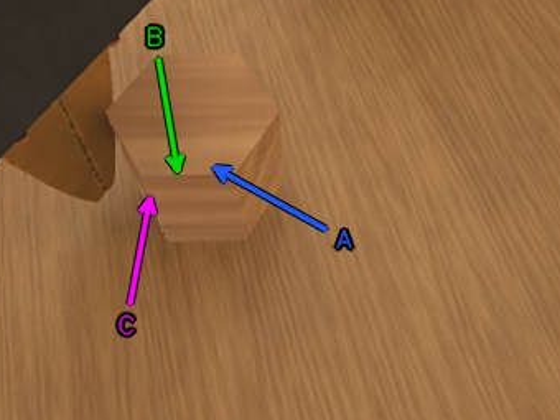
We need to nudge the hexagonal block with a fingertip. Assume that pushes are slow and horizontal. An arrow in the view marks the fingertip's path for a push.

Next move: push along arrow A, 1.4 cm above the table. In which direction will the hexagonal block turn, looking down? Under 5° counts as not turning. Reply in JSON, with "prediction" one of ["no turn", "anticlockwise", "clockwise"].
{"prediction": "no turn"}
